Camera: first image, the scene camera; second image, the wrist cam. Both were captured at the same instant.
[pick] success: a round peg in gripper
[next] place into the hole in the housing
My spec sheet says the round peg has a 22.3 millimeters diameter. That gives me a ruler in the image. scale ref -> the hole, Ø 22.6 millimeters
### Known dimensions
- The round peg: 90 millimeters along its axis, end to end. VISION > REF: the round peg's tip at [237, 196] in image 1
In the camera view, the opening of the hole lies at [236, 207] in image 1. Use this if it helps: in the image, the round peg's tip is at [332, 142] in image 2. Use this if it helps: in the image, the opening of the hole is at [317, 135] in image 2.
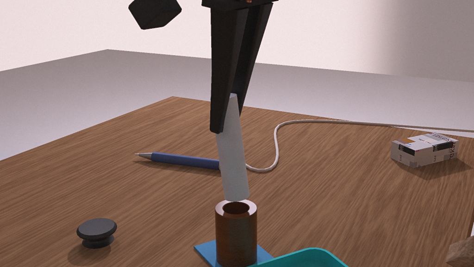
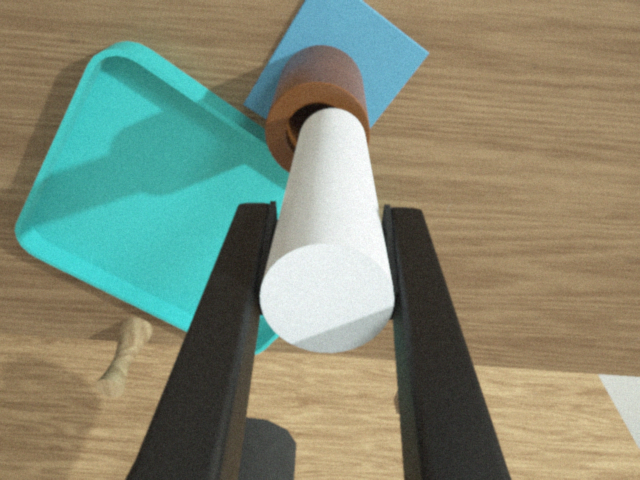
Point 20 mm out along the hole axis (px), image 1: [235, 186]
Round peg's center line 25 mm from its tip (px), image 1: [233, 169]
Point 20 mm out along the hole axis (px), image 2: [315, 160]
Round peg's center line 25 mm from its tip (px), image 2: [331, 167]
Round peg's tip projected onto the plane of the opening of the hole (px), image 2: [332, 132]
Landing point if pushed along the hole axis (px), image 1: [237, 205]
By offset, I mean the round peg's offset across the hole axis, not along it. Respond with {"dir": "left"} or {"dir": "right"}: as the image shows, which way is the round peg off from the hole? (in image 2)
{"dir": "right"}
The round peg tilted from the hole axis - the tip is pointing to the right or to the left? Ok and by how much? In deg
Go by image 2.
0.6° right
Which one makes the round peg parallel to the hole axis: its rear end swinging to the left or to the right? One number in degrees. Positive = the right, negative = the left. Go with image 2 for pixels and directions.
0.6
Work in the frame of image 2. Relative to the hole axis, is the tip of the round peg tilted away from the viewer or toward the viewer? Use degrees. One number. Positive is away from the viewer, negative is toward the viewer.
7.1
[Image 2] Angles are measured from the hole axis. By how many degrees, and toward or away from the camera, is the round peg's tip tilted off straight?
7.1 degrees, away from the camera.
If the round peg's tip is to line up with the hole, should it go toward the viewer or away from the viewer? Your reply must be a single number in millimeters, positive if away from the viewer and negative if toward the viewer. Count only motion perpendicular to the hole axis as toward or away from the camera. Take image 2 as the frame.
1.5
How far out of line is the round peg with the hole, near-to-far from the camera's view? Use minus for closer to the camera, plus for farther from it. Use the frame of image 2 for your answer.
-1.5 mm
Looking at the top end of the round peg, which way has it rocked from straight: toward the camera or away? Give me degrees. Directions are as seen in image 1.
Away from the camera, 2.8°
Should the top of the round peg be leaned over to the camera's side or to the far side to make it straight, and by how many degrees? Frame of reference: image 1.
To the camera's side, 2.8 degrees.
